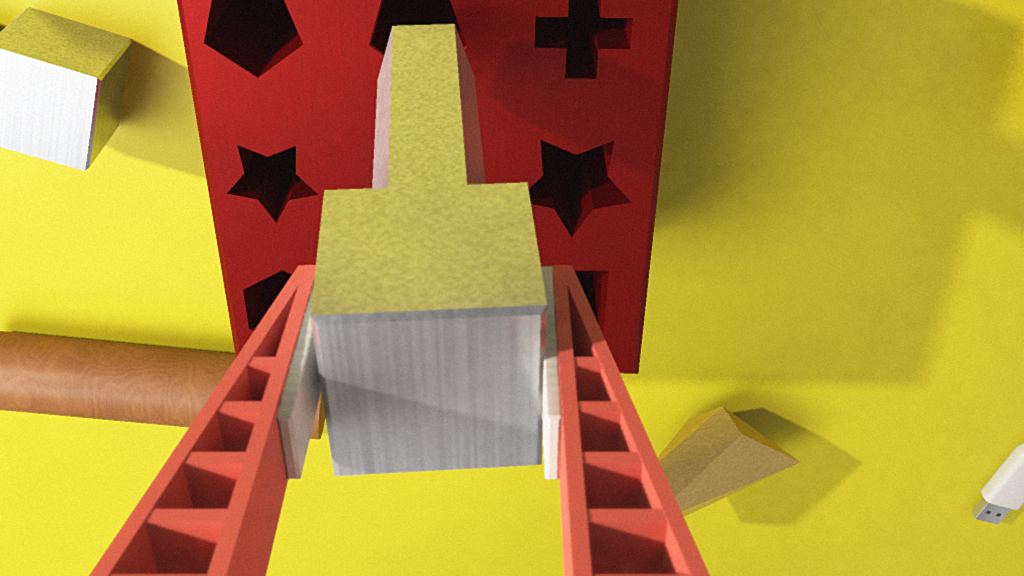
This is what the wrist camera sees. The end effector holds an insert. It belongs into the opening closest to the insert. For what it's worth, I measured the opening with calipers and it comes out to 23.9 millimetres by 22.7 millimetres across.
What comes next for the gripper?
Swing the insert's rear end 5 deg to the left and 3 deg toward the viewer, pivoting on its tip. Move the insert 3.3 mm to the left and 1.0 mm toward the viewer. Then guide it straight in.
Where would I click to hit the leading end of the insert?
(425, 63)
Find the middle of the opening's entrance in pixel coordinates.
(417, 30)
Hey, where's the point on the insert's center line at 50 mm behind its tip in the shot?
(428, 178)
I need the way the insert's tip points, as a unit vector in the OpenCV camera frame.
[-0.07, -0.62, 0.78]
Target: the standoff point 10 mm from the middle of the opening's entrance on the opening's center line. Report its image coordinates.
(414, 45)
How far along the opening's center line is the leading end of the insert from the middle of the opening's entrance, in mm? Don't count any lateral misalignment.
17.2 mm
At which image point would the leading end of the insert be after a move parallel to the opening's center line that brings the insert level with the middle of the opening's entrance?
(430, 37)
